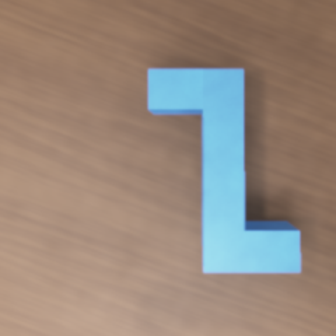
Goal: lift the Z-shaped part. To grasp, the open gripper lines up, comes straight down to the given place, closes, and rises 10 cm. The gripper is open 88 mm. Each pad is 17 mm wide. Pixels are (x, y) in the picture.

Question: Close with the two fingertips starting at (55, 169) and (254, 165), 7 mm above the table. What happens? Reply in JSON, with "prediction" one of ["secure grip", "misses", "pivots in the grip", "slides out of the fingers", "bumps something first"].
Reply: {"prediction": "secure grip"}
